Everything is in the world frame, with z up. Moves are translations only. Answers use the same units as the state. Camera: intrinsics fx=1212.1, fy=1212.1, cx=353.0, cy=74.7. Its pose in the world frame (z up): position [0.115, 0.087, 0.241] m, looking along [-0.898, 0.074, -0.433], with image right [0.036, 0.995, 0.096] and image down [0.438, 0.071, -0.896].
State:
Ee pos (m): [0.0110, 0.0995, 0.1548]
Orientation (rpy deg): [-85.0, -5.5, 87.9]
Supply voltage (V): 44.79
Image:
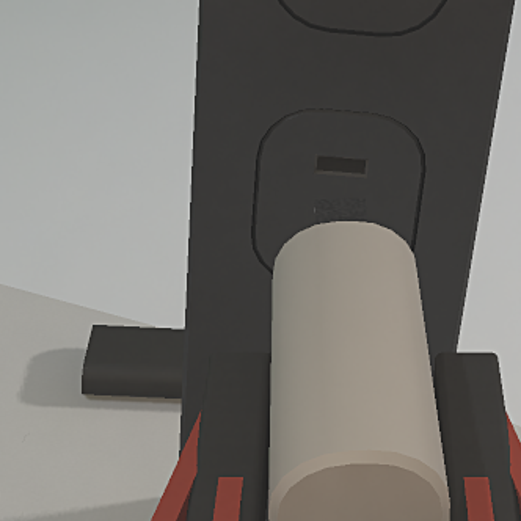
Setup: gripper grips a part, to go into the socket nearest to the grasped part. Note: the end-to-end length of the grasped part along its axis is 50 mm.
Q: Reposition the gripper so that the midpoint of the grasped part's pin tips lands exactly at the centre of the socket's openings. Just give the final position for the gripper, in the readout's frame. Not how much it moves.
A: [-0.0151, 0.1007, 0.1445]
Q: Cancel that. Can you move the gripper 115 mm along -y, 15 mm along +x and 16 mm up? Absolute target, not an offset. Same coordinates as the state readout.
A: [0.0260, -0.0155, 0.1708]
